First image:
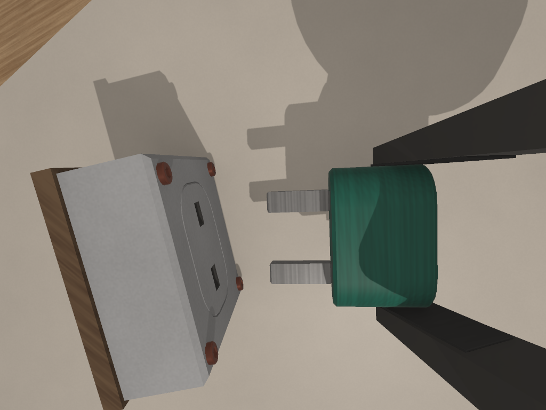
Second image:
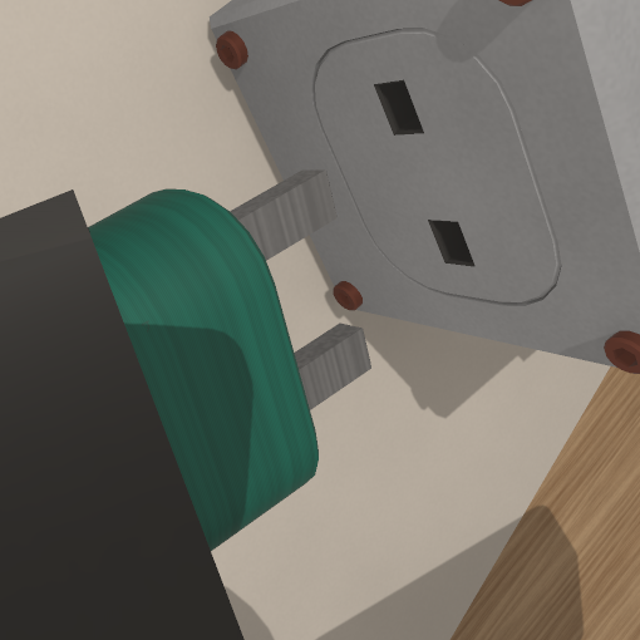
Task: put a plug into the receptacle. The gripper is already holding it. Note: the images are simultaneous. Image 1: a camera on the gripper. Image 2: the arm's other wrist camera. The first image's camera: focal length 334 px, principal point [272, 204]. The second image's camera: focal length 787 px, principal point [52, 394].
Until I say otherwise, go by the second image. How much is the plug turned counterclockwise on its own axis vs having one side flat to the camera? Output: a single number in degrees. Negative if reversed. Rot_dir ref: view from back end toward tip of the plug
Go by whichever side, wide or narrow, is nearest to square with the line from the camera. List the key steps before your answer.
Across its tip, its midline runs from [316, 168] to [362, 363]
Square to the camera, that would run from [281, 181] to [401, 362]
So it's rolled about 30° clockwise
=> -30
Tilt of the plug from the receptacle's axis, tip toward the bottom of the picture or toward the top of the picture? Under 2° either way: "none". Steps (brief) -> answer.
Tip at [341, 271]
30 mm back along its center line: [160, 385]
If it were straight, that would be at [166, 414]
The difference has a component of 26.5 px toward the top of the picture
At about 8.17 px/mm, that's 26.5 / 8.17 = 3.2 mm
Its back end leans asin(3.2 / 30) = 6° that way, so its tip points toward the bottom of the picture
=> down
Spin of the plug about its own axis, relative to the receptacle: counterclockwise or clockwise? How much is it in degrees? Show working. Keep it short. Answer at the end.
Across its tip, its midline runs from [316, 168] to [362, 363]
Matched to the receptacle, that would run from [312, 168] to [367, 364]
So it's rolled about 3° clockwise
=> clockwise, 3°
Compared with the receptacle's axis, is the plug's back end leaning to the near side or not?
yes
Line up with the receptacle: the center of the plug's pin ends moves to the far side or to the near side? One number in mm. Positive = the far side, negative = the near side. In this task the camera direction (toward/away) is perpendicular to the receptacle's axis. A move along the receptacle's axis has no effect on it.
5.1
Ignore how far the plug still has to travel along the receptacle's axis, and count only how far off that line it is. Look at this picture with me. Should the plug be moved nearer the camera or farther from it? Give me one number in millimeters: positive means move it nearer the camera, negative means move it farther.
-5.1 mm
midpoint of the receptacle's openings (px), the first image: [207, 245]
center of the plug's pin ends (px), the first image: [269, 237]
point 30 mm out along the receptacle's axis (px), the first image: [295, 226]
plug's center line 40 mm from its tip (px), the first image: [403, 234]
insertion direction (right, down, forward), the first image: [-0.97, 0.21, 0.07]
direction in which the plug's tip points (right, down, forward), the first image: [-0.99, 0.03, 0.14]
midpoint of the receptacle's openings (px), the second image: [426, 178]
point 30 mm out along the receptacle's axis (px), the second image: [267, 307]
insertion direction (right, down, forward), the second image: [0.78, -0.62, 0.12]
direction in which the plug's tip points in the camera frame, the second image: [0.82, -0.50, 0.27]
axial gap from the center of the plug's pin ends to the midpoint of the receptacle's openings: 21.3 mm
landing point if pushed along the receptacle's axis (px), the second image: [457, 176]
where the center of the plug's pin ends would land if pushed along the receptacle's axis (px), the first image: [203, 251]
